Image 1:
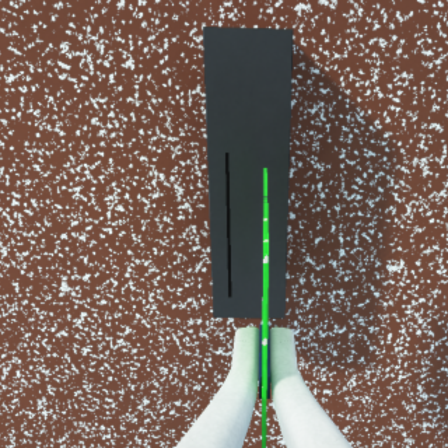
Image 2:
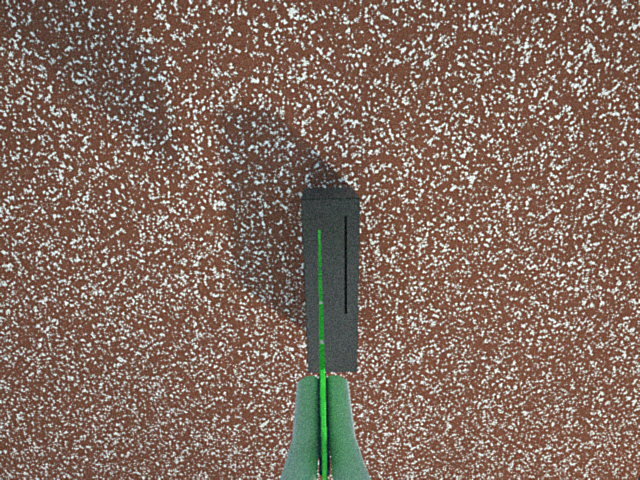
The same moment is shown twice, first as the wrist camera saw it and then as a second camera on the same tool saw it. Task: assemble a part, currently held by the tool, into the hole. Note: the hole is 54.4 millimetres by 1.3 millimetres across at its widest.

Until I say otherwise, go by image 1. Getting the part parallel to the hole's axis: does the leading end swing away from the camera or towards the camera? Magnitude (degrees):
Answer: 0°

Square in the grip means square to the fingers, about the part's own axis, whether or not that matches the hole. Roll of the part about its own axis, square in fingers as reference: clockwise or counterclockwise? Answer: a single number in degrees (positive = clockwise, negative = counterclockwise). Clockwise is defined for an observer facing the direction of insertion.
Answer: 0
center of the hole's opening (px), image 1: (228,229)
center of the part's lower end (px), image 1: (264,252)
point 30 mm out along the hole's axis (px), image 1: (222,254)
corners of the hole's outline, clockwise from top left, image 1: (225,155), (228,156), (231,295), (228,295)
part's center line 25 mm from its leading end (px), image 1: (264,279)
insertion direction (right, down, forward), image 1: [-0.02, -0.44, 0.90]
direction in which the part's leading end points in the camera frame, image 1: [-0.02, -0.44, 0.90]
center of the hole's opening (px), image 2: (345,267)
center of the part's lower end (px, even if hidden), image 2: (320,288)
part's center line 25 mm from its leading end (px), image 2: (321,318)
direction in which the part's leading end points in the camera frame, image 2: [-0.01, -0.29, 0.96]
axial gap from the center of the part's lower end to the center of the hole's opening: 26 mm
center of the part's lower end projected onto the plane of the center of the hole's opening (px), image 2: (319,267)
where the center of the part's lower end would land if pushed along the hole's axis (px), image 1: (264,231)
